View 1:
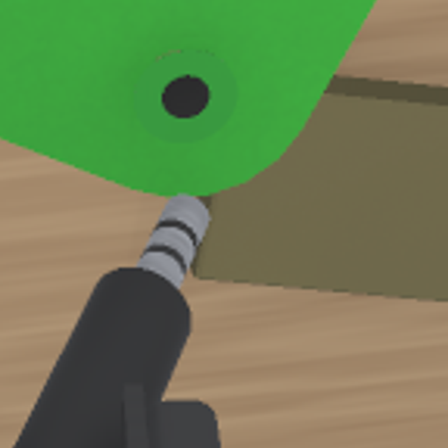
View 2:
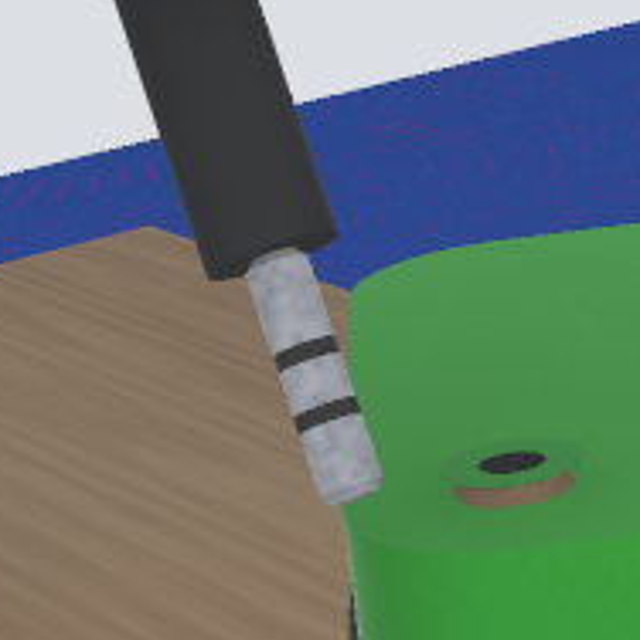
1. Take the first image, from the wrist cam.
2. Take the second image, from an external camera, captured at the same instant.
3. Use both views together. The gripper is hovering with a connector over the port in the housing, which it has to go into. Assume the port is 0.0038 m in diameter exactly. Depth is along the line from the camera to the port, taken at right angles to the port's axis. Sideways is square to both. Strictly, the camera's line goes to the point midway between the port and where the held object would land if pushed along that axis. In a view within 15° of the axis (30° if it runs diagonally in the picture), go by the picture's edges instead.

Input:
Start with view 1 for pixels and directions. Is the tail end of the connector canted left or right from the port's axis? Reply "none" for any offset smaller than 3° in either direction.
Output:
Left
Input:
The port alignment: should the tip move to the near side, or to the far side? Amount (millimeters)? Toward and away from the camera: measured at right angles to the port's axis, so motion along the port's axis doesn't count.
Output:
9.1 mm to the near side
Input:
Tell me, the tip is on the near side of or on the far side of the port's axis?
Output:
Far side
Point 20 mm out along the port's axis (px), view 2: (470, 112)
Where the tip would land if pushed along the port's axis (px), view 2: (357, 510)
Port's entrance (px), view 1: (185, 96)
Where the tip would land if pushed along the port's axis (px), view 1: (187, 206)
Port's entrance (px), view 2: (511, 463)
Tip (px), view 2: (355, 498)
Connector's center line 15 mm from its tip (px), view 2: (267, 238)
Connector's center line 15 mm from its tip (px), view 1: (137, 319)
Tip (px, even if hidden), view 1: (188, 210)
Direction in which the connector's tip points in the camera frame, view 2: [0.35, 0.92, -0.21]
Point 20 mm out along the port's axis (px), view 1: (249, 240)
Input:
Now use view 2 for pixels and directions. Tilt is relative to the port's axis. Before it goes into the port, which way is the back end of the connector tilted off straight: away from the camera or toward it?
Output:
The back end is tilted 24° away from the camera.
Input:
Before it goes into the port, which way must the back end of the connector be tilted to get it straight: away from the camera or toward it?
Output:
The back end must be tilted 24° toward the camera.
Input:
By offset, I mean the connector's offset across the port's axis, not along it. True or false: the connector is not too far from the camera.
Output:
True
